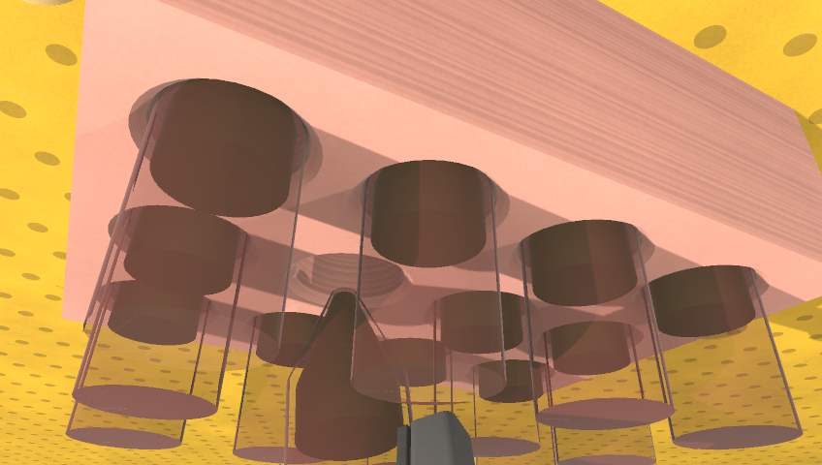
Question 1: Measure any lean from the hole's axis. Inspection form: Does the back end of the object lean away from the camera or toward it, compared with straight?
The back end leans 12° toward the camera.
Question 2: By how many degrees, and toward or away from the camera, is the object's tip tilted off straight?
12 degrees, away from the camera.
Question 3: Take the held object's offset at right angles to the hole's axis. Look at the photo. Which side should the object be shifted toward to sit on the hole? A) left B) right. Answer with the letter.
B
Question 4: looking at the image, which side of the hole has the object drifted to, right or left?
left
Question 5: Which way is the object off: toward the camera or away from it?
Toward the camera, 1.7 mm.
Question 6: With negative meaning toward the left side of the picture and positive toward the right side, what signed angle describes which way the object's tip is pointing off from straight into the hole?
-6°
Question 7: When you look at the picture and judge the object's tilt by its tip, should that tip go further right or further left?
The tip should go further right.
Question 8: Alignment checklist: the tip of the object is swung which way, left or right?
left
